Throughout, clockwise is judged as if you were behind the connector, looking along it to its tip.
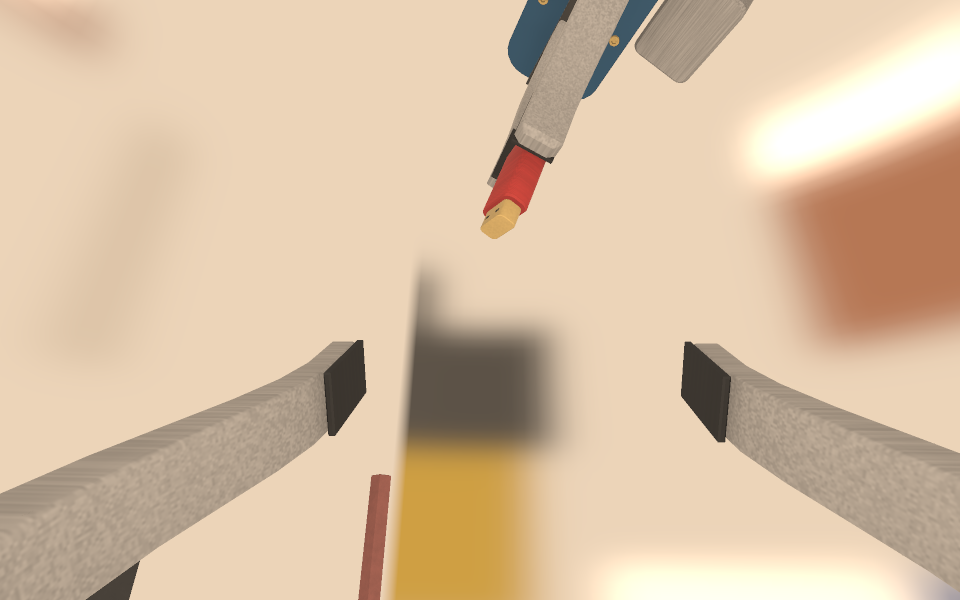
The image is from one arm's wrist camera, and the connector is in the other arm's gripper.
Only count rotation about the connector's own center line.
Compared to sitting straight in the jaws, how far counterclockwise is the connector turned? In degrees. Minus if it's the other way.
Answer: 15
